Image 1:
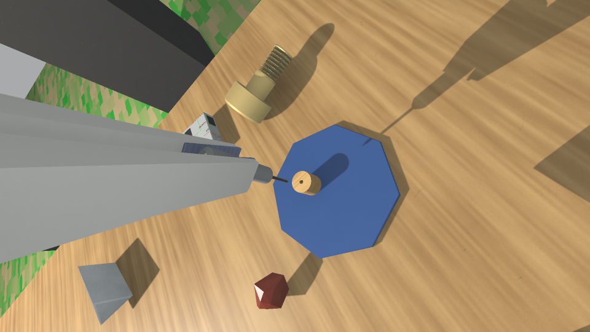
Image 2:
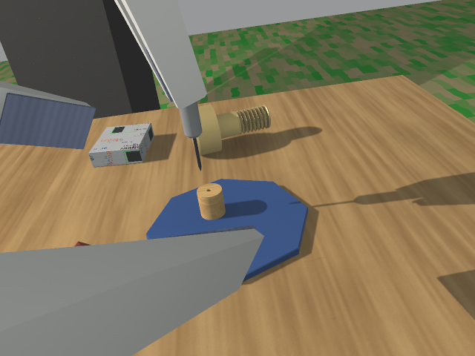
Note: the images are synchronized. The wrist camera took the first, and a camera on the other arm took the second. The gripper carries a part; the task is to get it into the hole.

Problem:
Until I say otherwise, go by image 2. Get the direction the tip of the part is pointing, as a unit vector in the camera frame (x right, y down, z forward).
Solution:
[0.12, 0.85, 0.52]

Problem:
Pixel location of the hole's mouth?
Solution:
(209,190)

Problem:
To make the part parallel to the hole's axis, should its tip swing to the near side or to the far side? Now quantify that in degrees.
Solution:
0.1° to the far side

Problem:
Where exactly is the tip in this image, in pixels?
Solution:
(200,170)

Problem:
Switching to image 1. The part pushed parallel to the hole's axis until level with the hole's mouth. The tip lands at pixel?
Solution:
(299,185)

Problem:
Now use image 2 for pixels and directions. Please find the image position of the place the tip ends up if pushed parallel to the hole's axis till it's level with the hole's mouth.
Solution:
(204,191)

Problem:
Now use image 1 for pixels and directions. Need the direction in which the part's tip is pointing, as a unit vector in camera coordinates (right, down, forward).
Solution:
[0.51, 0.21, 0.84]

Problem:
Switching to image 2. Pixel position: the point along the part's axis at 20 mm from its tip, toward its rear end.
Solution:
(194,139)

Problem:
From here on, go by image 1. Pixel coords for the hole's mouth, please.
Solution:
(301,181)

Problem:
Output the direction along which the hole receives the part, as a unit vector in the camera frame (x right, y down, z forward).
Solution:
[0.50, 0.21, 0.84]

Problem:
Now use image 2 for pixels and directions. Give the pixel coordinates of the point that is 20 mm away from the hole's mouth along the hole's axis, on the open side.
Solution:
(204,161)

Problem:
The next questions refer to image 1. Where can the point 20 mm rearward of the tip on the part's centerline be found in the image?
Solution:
(270,176)

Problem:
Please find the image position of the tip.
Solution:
(288,181)

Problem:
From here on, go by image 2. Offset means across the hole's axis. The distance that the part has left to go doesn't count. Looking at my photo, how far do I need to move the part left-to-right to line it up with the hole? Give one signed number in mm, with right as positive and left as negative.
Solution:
+3 mm

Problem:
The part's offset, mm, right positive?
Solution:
-3 mm

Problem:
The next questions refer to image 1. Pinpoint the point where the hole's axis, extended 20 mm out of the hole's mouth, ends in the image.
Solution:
(286,176)

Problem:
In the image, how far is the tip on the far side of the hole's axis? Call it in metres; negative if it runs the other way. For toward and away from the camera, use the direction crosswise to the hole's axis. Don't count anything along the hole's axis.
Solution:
0.001
